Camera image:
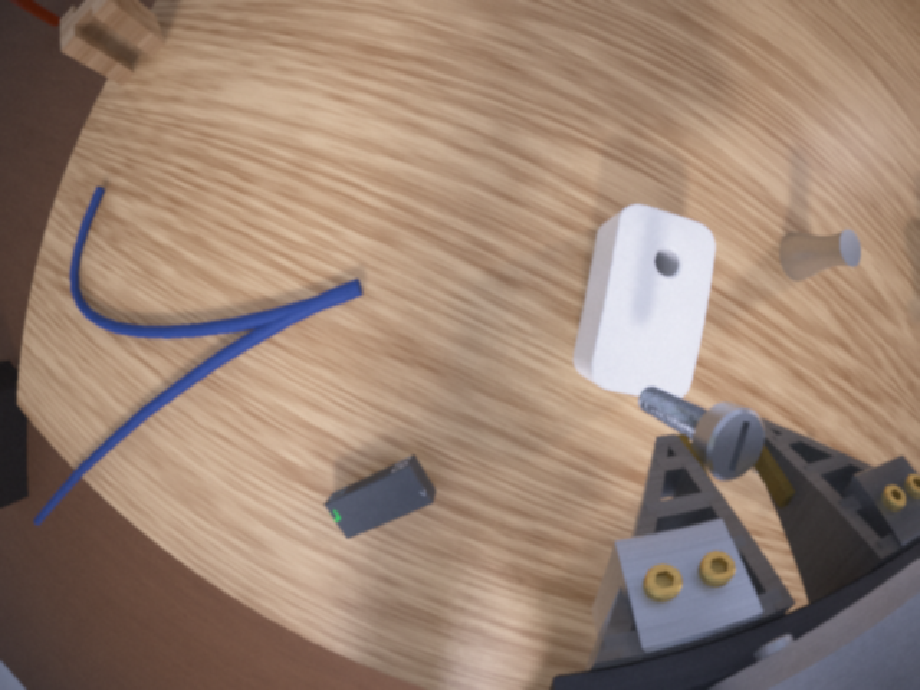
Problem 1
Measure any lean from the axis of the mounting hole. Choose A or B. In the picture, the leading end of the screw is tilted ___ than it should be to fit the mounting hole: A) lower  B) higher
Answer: B

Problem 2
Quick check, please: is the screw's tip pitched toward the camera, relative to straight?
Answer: Yes

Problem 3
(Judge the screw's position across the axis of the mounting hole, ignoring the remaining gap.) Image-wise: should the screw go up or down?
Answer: Up

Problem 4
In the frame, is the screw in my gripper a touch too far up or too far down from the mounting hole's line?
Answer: down

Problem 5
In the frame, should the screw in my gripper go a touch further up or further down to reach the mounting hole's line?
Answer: up

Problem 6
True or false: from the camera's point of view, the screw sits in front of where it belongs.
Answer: True
